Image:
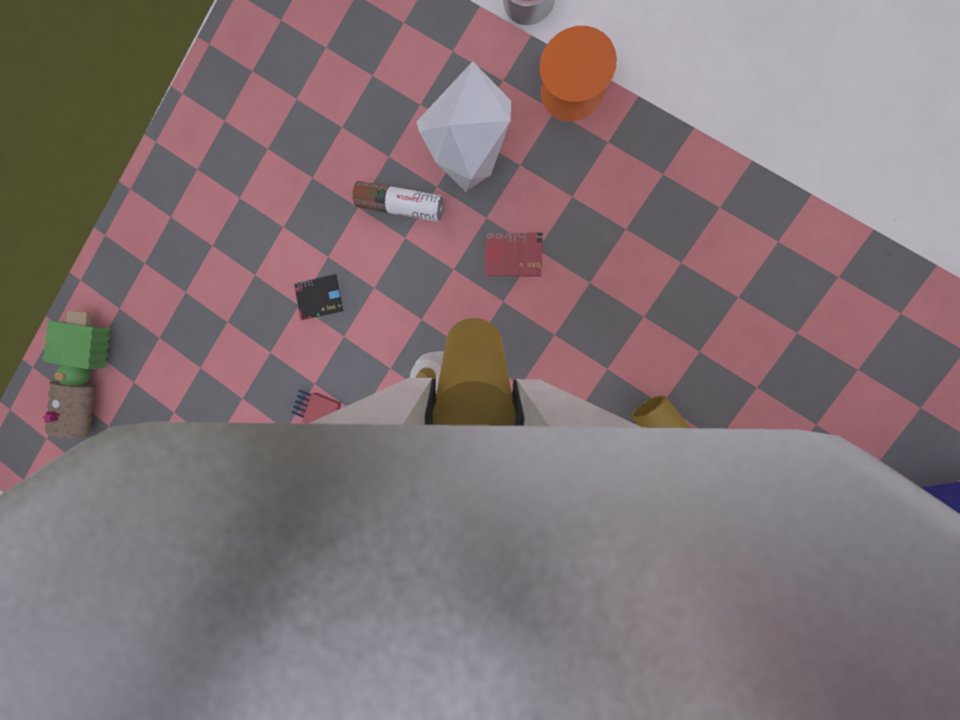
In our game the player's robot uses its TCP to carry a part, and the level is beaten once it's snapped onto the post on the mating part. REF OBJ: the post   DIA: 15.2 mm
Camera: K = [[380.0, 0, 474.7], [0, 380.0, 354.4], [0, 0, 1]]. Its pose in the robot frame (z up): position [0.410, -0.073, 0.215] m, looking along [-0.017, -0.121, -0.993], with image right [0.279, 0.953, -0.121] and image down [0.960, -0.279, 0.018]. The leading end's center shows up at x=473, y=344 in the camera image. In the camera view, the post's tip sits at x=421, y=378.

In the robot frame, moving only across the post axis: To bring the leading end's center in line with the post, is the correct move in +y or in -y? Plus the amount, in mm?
23.3 mm -y

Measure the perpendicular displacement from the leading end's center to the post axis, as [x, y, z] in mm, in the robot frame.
[6.5, -23.3, 0.0]

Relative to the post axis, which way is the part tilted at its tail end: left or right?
right

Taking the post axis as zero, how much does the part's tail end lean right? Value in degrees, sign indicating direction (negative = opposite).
7

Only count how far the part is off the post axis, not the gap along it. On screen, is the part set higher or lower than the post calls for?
higher

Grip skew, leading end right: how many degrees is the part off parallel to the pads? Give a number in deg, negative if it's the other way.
0

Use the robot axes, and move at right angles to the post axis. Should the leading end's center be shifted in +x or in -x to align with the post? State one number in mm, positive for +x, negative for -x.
6.5

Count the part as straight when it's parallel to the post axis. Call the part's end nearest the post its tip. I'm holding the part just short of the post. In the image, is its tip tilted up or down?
Up

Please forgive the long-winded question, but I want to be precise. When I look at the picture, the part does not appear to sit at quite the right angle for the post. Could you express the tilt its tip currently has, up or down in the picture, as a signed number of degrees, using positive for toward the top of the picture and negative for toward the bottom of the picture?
+23°

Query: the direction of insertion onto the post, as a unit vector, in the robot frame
[0.00, 0.00, -1.00]
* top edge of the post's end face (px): x=421, y=372
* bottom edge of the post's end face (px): x=421, y=384
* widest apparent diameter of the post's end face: 12 px
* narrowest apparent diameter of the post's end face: 12 px
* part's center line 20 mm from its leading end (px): x=474, y=368
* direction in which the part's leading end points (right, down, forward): [0.00, -0.41, 0.91]
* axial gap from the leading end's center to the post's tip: 4.2 mm
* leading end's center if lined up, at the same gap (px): x=418, y=379
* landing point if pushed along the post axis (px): x=475, y=344
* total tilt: 24 degrees
